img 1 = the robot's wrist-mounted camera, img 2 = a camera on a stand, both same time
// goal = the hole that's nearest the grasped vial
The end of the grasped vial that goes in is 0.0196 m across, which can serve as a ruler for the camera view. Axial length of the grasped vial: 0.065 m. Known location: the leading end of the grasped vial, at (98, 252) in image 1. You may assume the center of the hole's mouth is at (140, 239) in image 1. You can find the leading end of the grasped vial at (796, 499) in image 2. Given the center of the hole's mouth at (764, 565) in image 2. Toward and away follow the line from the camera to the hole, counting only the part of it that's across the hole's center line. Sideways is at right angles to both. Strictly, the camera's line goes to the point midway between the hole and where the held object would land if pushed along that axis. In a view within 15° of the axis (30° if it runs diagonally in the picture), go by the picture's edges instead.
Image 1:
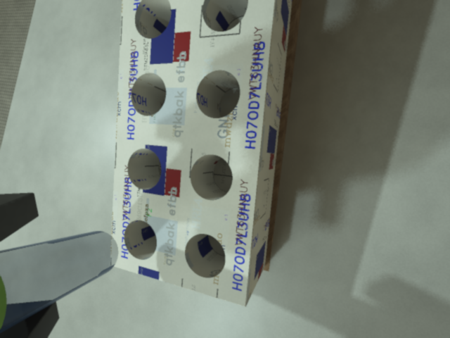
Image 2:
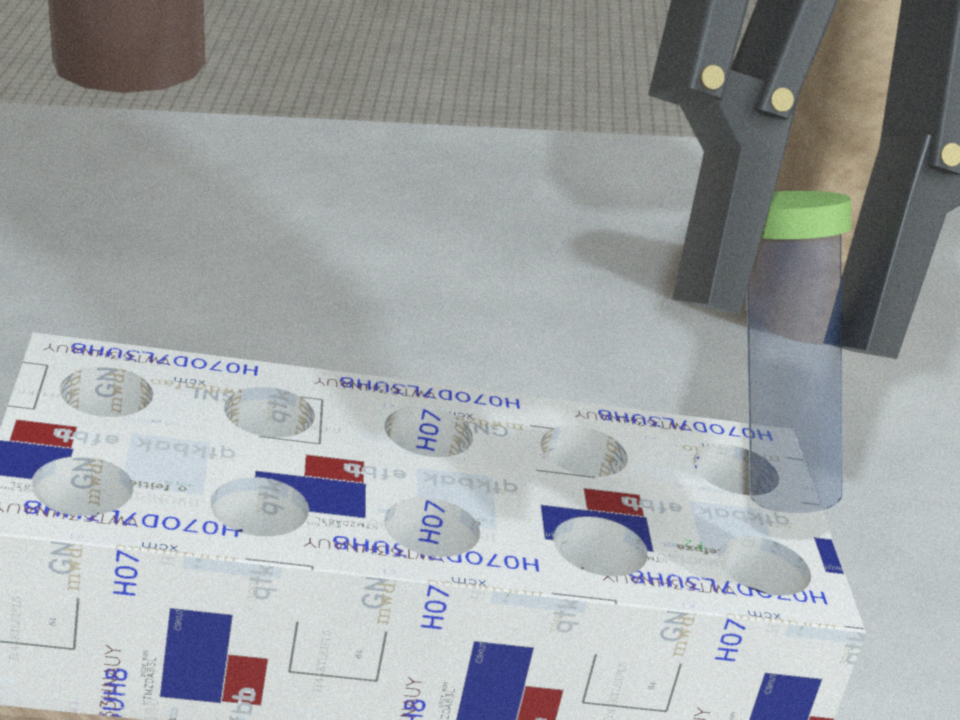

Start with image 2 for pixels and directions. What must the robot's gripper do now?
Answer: Swing the grasped vial's rear end 17° to the right and 13° nearer to the camera, pivoting on its leading end. Shift the grasped vial 2.1 mm to the left and 5.0 mm further from the camera. Then guide it straight in.
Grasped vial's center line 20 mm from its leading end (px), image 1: (69, 263)
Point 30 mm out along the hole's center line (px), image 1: (92, 262)
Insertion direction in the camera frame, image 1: [0.35, -0.05, 0.93]
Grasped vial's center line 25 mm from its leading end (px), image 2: (794, 387)
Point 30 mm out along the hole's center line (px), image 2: (800, 455)
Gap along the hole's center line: 22.0 mm
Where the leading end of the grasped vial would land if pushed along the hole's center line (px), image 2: (769, 580)
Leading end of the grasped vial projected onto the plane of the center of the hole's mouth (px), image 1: (131, 238)
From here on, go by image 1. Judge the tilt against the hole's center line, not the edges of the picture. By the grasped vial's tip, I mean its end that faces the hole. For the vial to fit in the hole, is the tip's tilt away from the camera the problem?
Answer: Yes
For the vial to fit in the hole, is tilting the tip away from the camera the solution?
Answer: No
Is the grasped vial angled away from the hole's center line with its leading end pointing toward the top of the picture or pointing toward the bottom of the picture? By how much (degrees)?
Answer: 1° down
